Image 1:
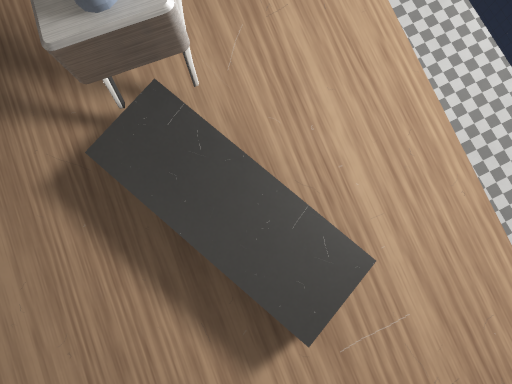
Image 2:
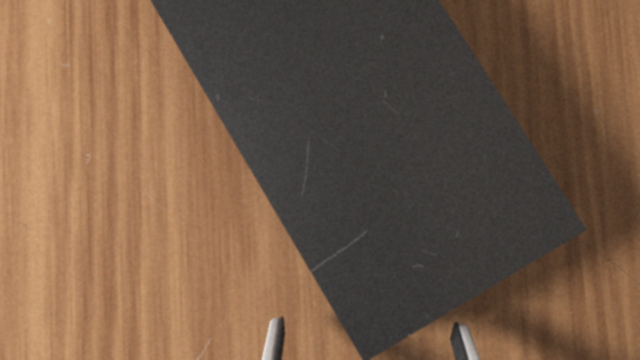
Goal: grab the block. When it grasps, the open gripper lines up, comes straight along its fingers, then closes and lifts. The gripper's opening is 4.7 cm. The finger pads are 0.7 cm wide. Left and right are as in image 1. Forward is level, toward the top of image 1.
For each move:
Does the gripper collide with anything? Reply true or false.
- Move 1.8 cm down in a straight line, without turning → true
